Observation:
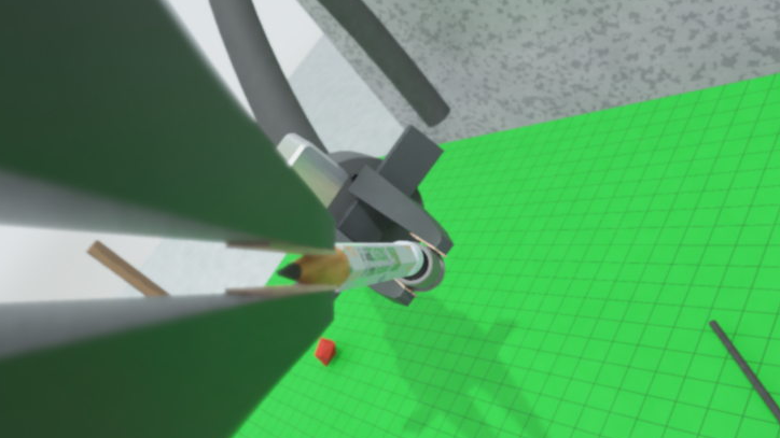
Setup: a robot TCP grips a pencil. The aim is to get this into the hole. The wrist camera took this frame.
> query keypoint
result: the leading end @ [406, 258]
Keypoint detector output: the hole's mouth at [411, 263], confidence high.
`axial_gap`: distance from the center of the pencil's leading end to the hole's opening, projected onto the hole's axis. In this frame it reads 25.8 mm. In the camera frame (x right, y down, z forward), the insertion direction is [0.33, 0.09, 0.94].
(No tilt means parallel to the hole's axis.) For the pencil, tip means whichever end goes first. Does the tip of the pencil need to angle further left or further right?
Further left
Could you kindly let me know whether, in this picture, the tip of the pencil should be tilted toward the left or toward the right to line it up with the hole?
The tip should be tilted toward the left.
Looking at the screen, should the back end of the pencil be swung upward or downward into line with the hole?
upward
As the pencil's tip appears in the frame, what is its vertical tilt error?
Tip tilted up
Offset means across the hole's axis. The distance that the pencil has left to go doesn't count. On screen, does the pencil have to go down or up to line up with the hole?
Up
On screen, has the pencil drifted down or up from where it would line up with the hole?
Down
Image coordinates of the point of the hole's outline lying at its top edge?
[410, 246]
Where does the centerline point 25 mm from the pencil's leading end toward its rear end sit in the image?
[385, 261]
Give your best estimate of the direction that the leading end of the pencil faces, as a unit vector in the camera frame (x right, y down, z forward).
[0.38, -0.03, 0.92]
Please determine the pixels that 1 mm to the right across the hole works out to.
2.9
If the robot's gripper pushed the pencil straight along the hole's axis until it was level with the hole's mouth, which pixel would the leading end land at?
[419, 266]
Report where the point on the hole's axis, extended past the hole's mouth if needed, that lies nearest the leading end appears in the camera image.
[397, 255]
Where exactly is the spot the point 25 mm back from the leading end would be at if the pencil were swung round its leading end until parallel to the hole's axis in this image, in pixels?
[390, 249]
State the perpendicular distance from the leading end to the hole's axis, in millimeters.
3.1
